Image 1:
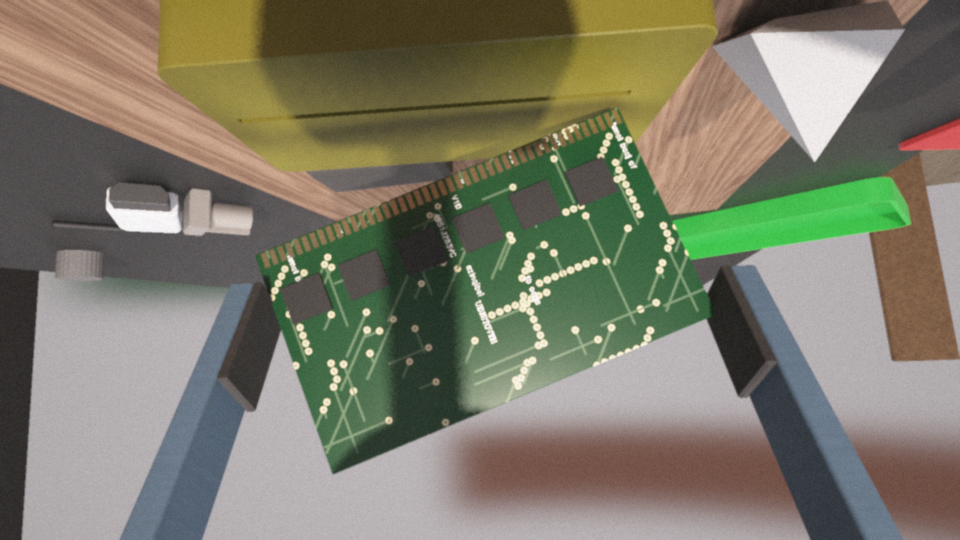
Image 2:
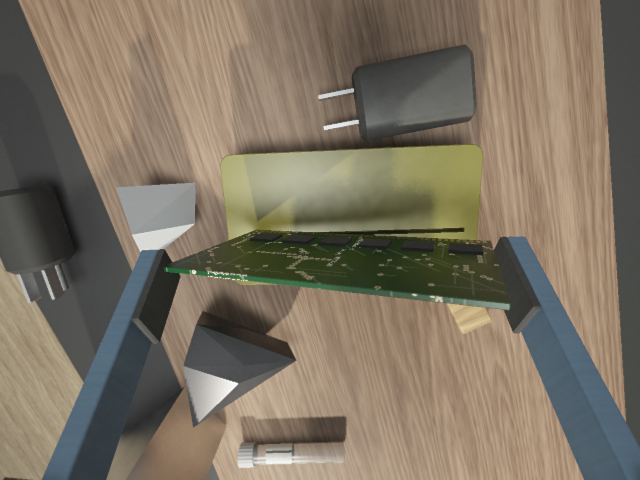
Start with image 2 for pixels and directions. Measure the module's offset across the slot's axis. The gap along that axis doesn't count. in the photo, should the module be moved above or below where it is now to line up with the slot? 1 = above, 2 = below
2
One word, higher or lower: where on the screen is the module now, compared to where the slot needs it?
higher
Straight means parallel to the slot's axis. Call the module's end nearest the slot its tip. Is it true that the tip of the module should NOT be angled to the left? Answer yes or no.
no
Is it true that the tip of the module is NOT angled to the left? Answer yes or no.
yes
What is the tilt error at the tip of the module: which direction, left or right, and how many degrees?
Right, 19°
